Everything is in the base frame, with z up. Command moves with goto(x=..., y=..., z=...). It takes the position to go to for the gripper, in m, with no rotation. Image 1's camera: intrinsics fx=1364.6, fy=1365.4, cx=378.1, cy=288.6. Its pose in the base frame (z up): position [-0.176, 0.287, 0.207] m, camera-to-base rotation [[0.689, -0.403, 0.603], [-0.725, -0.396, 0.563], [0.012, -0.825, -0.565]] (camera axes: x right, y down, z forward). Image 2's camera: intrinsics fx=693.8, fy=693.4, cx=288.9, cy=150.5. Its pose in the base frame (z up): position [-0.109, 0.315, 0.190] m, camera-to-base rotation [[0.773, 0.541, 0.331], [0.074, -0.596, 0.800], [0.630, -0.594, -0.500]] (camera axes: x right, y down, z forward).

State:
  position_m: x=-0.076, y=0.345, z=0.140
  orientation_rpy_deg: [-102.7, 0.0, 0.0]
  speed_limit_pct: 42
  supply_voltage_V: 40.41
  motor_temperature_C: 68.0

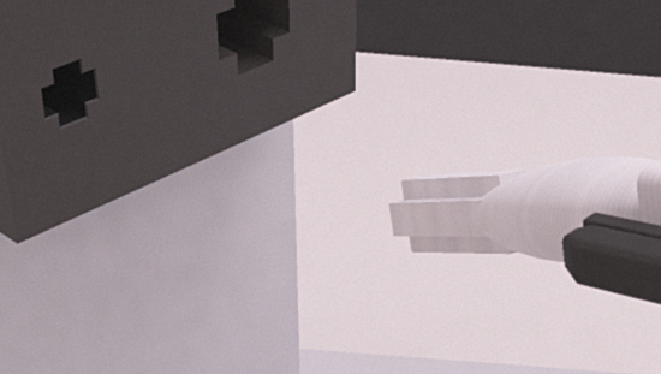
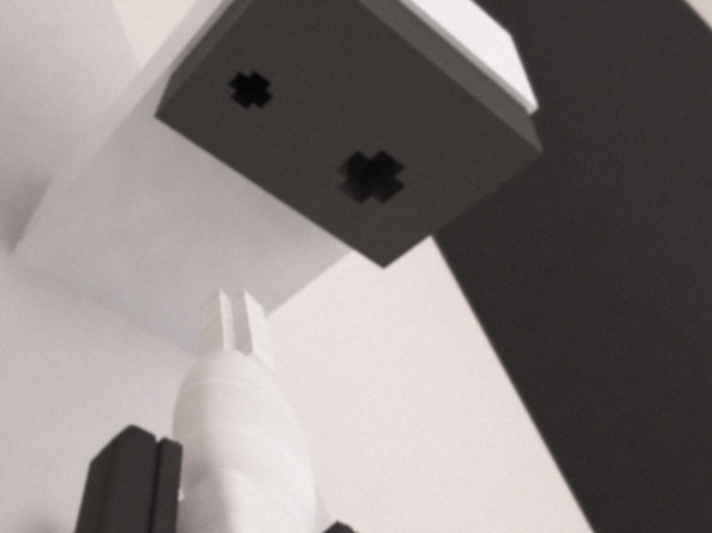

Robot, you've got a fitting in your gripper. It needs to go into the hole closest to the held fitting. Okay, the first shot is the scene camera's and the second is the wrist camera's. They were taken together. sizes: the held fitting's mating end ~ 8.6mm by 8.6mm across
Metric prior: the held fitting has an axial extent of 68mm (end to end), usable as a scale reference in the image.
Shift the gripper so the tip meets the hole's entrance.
goto(x=-0.076, y=0.415, z=0.131)
